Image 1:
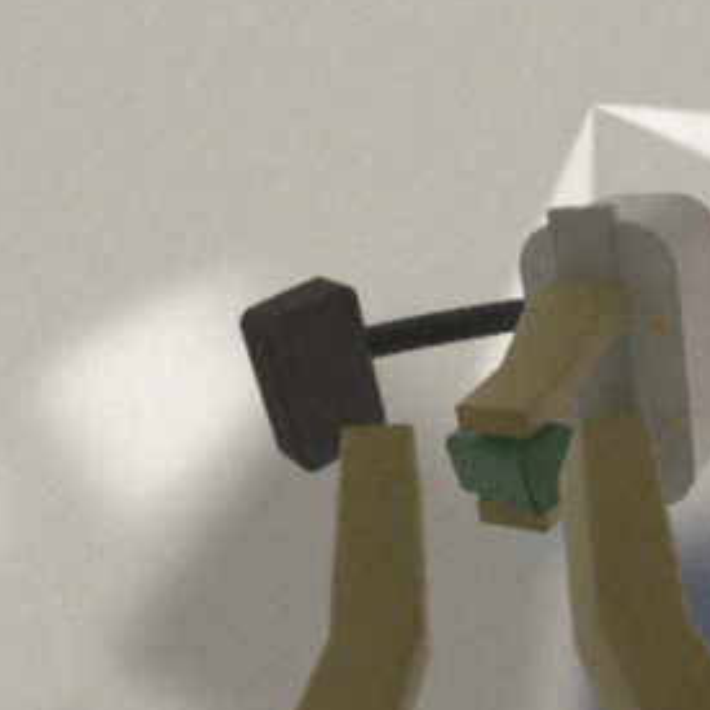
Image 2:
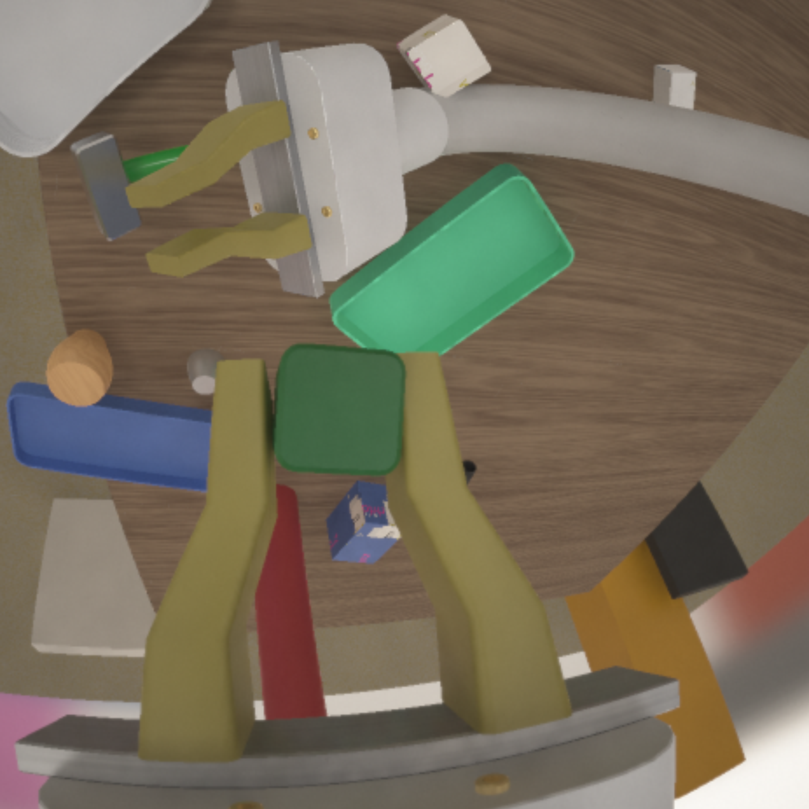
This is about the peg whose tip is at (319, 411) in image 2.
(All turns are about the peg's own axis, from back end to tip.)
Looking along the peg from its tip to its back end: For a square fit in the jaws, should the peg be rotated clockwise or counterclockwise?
clockwise
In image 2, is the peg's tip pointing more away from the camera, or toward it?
away
